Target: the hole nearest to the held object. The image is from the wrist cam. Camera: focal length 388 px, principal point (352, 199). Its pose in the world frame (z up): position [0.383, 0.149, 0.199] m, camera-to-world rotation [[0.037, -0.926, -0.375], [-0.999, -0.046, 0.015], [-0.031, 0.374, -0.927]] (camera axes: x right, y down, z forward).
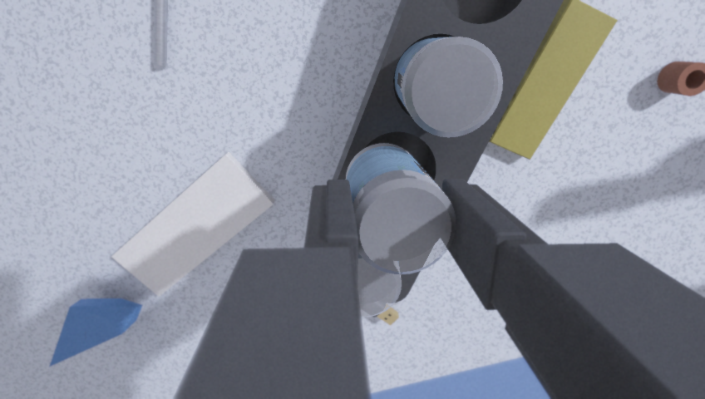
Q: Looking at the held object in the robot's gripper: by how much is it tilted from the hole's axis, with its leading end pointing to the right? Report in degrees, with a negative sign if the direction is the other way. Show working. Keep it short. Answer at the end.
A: Leading end at (382, 178)
50 mm back along its center line: (404, 228)
If it were straight, that would be at (389, 236)
The difference has a component of 16.4 px to the right
At about 3.58 px/mm, that's 16.4 / 3.58 = 4.6 mm
Its tail end leans asin(4.6 / 50) = 5° that way, so its leading end points to the left
=> -5

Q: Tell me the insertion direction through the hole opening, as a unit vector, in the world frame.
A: [0.00, 0.00, -1.00]

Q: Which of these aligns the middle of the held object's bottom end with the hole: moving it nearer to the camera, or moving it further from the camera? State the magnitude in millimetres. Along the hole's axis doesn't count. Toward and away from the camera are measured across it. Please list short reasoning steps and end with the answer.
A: Leading end at (382, 178), hole at (396, 170)
Gap along the axis ≈ 3.8 mm
Pushed straight in, it lands at (381, 175)
Its miss has a component of 1.8 px further from the camera
Scale that way ≈ 2.32 px/mm
Offset = 1.8 / 2.32 = 0.8 mm
=> nearer, 0.8 mm

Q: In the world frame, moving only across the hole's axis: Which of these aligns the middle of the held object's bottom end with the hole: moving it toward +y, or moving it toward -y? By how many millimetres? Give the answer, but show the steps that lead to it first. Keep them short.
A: Move to the right ≈ 6.2 mm, along [0.24, -0.97, 0.00]
Move further from the camera ≈ -0.8 mm, along [-0.97, -0.24, 0.00]
y: 6.2 × -0.97 + -0.8 × -0.24 = -5.8 mm
=> -y, 5.8 mm

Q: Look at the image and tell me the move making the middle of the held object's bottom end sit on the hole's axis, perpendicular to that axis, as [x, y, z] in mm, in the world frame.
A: [2.3, -5.9, 0.0]

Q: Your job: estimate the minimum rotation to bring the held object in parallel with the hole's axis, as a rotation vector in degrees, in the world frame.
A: [-5, -3, 0]

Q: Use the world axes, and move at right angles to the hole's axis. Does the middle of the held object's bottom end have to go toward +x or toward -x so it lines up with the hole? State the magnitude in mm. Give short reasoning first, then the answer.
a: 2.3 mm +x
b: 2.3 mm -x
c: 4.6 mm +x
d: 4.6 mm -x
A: Move to the right ≈ 6.2 mm, along [0.24, -0.97, 0.00]
Move further from the camera ≈ -0.8 mm, along [-0.97, -0.24, 0.00]
x: 6.2 × 0.24 + -0.8 × -0.97 = 2.3 mm
=> a

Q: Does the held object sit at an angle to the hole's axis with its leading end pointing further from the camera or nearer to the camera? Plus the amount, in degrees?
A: further, 1°

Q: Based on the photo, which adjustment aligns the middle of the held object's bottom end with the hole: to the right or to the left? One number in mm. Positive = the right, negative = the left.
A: 6.2
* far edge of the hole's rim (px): (402, 206)
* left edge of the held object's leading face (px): (351, 185)
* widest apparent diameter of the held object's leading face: 63 px
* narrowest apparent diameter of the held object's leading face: 60 px
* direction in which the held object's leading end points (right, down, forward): [-0.05, -0.33, 0.94]
